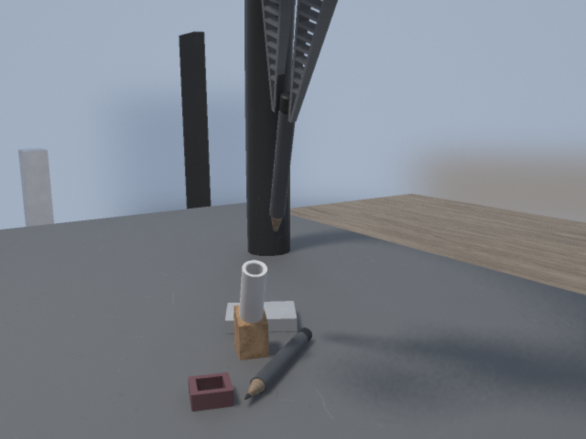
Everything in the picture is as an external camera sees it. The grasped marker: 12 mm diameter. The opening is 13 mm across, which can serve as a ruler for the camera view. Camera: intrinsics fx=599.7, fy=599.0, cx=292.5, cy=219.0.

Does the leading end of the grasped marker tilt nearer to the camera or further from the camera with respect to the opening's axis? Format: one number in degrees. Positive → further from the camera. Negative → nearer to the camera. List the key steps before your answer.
If it were straight, the grasped marker would be seen about 53° from end-on
It's seen about 53° from end-on
Its back end leans 53 - 53 = 0°
Answer: 0
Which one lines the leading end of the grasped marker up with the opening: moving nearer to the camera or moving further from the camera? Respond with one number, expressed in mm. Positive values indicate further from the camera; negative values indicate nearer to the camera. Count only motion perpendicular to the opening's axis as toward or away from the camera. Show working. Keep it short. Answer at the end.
Leading end at (274, 235), opening at (254, 268)
Gap along the axis ≈ 4.2 mm
Pushed straight in, it lands at (274, 239)
Its miss has a component of 30.9 px further from the camera
Scale that way ≈ 0.82 px/mm
Offset = 30.9 / 0.82 = 37.7 mm
Answer: -37.7
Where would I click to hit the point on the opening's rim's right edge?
(263, 269)
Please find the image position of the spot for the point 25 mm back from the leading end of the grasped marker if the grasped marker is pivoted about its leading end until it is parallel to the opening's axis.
(277, 209)
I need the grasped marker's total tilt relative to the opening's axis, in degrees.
0 deg
